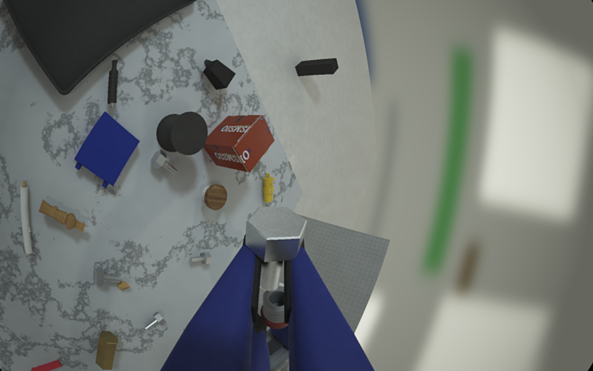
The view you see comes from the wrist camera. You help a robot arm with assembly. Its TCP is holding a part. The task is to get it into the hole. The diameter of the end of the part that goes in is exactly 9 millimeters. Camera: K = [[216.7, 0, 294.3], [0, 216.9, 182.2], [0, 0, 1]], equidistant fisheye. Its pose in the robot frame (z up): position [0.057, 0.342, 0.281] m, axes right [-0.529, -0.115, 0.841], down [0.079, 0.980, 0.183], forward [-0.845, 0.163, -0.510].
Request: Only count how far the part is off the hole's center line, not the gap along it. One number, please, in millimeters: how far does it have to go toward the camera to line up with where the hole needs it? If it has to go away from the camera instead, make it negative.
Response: -5 mm

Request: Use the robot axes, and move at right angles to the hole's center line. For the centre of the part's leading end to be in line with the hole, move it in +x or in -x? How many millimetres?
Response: -x, 6 mm

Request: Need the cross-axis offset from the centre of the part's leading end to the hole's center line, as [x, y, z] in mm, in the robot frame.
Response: [-6.4, -1.5, 1.8]

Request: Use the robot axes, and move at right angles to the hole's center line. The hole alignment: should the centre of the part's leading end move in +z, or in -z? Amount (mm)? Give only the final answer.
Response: +z, 2 mm

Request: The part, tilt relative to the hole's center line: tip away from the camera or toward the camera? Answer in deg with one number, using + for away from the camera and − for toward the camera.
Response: -4

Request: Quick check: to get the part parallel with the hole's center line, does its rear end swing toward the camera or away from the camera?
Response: toward

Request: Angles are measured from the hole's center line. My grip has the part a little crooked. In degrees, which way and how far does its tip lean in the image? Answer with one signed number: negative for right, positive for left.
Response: 3°

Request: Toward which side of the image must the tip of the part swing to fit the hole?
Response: Right
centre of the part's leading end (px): (269, 283)
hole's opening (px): (278, 297)
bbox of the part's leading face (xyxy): [259, 276, 279, 291]
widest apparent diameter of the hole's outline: 19 px
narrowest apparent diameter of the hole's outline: 15 px
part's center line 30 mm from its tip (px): (275, 234)
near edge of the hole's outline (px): (278, 305)
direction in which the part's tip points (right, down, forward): [-0.15, 0.90, 0.41]
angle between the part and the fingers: 95 deg
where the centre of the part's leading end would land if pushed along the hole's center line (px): (268, 303)
